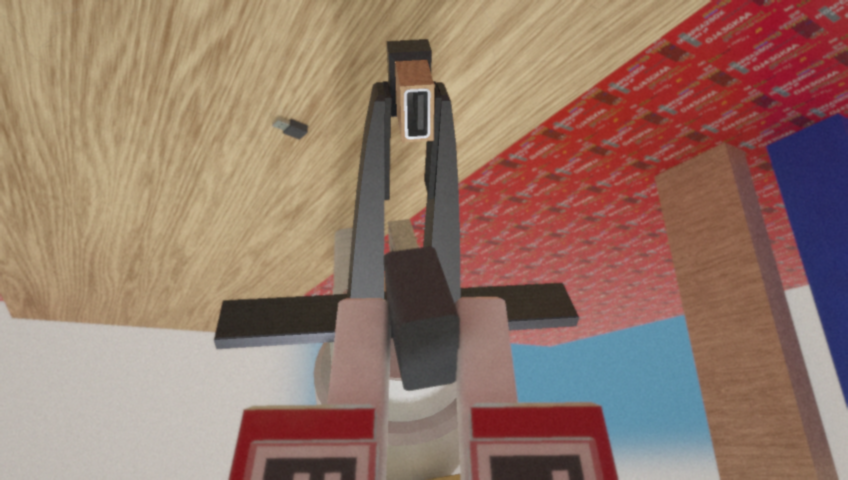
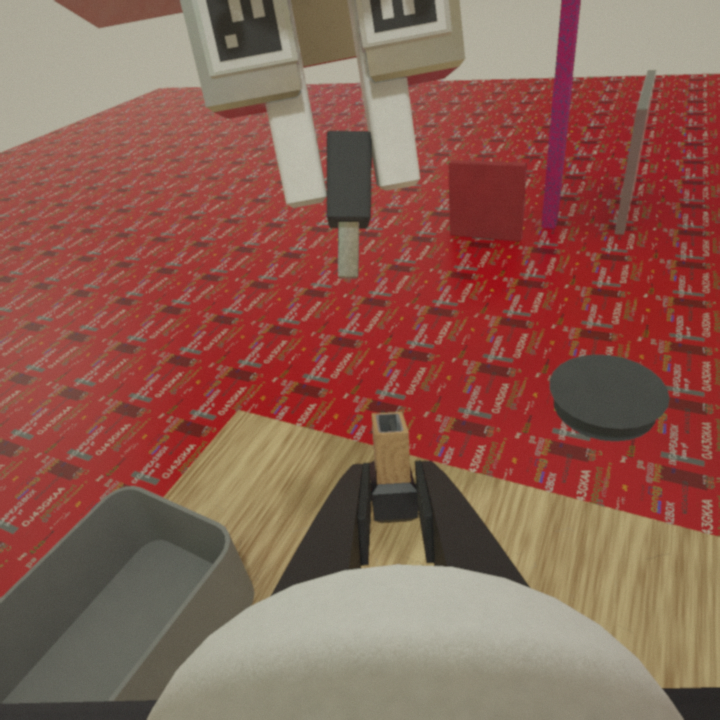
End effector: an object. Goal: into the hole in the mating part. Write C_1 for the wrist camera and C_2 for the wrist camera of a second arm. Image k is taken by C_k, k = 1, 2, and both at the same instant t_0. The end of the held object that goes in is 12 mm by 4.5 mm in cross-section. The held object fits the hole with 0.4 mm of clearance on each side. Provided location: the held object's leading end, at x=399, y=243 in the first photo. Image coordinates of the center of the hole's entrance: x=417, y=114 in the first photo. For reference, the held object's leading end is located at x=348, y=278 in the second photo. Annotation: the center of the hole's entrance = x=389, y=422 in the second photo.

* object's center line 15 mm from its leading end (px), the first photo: x=413, y=292
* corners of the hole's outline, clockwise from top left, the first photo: x=406, y=91, x=428, y=90, x=427, y=135, x=407, y=137
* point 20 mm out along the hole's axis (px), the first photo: x=428, y=162
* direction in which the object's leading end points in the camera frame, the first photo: [-0.20, -0.59, 0.78]
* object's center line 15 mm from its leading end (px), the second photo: x=348, y=210
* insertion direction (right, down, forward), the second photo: [0.06, 0.97, 0.23]
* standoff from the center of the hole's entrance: 37.8 mm
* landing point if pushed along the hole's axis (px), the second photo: x=357, y=434
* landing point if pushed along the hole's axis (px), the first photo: x=385, y=139
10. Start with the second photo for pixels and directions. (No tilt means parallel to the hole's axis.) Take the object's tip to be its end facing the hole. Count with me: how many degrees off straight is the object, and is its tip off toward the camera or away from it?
7.1 degrees, toward the camera.
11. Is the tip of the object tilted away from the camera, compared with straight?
No
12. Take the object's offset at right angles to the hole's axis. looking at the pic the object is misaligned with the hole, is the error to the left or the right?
to the left
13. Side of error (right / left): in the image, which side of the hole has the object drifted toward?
Left
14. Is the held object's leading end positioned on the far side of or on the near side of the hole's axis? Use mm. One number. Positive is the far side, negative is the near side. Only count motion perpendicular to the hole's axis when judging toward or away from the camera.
-7.0
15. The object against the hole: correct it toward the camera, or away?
away
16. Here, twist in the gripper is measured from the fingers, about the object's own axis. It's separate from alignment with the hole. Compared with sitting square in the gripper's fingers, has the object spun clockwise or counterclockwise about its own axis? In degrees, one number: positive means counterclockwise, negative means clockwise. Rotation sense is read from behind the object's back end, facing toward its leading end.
+0.7
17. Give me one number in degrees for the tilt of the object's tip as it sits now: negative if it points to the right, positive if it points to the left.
+3.8°
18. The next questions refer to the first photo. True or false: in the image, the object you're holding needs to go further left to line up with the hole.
False
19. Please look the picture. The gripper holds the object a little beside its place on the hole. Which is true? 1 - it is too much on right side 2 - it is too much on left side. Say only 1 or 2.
2
